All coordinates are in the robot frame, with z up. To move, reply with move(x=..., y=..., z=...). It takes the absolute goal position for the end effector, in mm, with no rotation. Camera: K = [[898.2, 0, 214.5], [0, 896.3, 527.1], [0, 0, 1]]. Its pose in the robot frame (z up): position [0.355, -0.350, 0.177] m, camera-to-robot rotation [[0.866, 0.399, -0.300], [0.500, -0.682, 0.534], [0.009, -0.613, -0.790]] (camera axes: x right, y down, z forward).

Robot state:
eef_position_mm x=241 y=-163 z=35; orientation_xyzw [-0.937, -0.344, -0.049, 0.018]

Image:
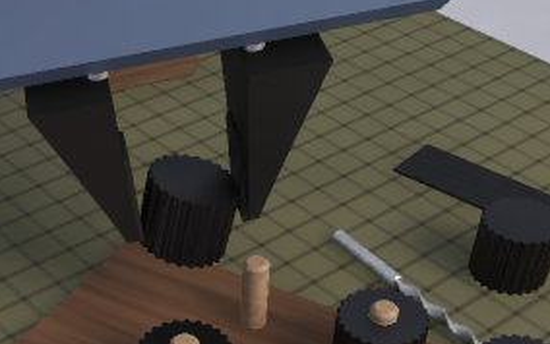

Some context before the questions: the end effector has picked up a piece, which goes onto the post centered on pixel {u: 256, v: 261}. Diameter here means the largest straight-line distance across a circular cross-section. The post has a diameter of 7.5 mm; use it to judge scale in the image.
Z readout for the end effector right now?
35

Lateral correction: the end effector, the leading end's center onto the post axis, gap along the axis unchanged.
move(x=261, y=-155, z=35)

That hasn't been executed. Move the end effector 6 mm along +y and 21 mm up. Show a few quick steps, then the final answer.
Now at x=241 y=-163 z=35
Move by x=0 y=6 z=21
x: 241 + 0 = 241
y: -163 + 6 = -157
z: 35 + 21 = 56
Answer: move(x=241, y=-157, z=56)
